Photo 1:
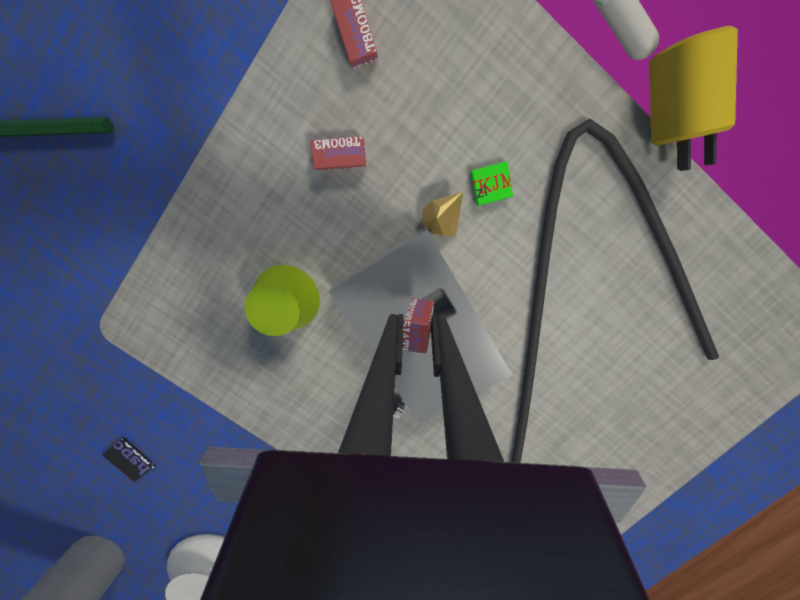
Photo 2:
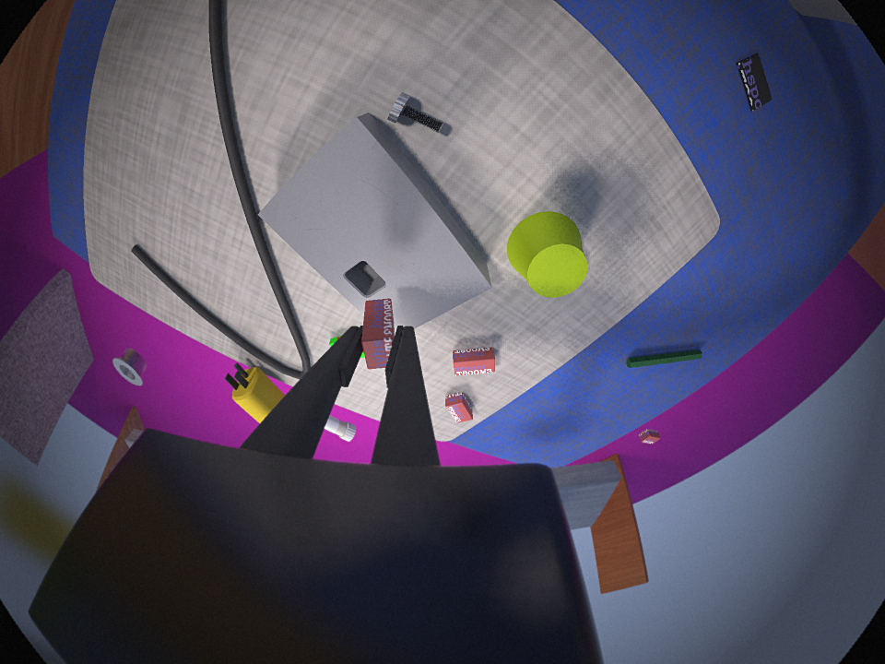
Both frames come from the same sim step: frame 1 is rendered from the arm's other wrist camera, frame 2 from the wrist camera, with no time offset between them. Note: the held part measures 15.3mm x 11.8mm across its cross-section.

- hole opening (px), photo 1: (438, 306)
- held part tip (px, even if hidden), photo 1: (421, 312)
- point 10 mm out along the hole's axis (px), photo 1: (439, 312)
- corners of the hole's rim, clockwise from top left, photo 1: (419, 300), (441, 287), (456, 313), (435, 325)
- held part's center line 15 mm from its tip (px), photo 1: (418, 324)
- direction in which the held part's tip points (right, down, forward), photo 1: [0.16, -0.37, 0.92]
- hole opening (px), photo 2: (364, 279)
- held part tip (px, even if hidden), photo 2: (380, 312)
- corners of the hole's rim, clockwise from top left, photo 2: (342, 275), (363, 260), (387, 284), (366, 297)
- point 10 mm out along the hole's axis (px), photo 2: (361, 291)
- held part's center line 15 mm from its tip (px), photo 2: (379, 332)
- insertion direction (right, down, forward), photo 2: [0.00, -0.69, 0.72]
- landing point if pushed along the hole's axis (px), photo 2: (386, 284)
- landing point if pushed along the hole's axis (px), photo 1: (420, 300)
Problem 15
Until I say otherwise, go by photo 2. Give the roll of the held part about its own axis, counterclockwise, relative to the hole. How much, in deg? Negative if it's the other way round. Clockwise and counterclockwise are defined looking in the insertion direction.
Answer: -35
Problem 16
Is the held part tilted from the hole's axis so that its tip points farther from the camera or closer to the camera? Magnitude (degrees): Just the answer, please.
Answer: 8° farther
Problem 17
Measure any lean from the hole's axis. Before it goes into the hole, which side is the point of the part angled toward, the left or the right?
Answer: It's angled toward the left.
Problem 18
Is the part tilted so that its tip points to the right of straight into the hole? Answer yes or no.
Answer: no
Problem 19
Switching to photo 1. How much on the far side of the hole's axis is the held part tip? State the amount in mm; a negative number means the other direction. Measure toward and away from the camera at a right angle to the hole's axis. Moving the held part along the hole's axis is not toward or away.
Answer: -6
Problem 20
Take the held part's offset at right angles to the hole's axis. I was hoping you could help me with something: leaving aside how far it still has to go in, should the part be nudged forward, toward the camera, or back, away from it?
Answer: back
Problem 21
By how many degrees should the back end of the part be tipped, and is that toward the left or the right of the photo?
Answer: 9°, toward the right.
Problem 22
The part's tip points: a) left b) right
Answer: b
